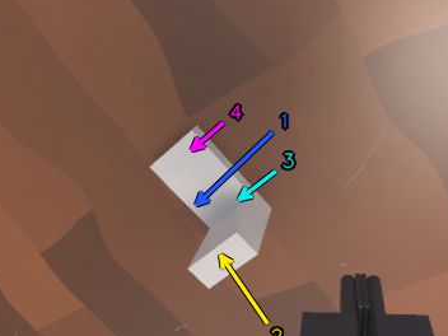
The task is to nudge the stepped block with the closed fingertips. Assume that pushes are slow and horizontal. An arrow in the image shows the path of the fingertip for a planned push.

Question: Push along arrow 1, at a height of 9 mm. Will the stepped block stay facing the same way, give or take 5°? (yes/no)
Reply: no
